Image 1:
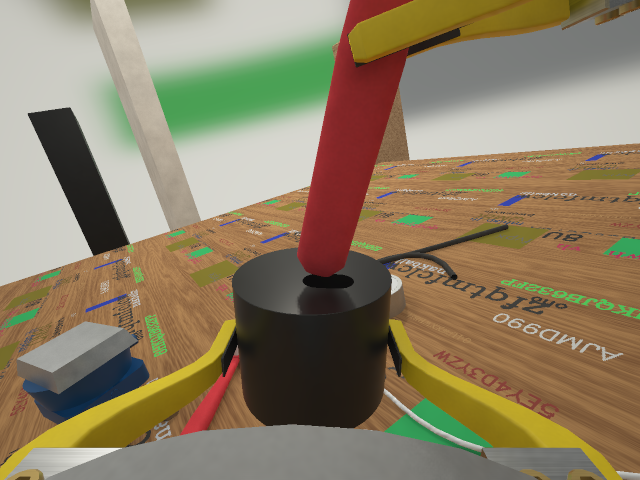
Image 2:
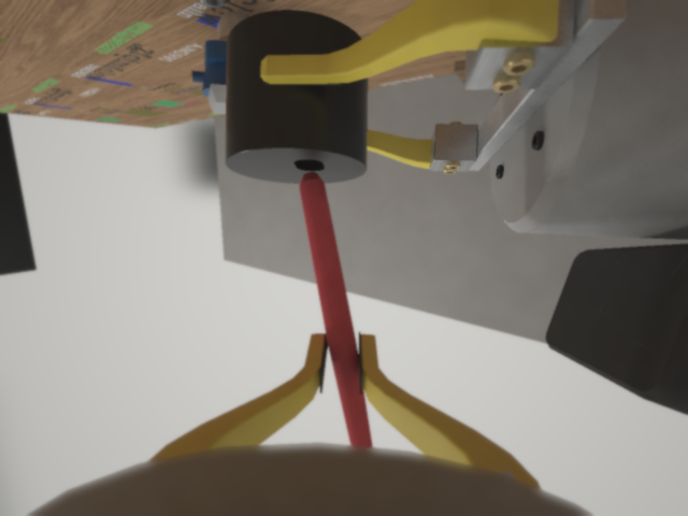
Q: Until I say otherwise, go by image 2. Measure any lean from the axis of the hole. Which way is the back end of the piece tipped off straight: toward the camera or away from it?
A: The back end is tipped toward the camera.
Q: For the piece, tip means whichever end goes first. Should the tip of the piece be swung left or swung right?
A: It should be swung right.
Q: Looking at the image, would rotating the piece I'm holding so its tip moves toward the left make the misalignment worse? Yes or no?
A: Yes
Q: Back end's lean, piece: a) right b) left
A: a
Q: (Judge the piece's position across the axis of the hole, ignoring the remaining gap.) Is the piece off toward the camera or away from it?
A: away
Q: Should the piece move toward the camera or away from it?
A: toward
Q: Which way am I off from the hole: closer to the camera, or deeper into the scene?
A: Deeper into the scene.
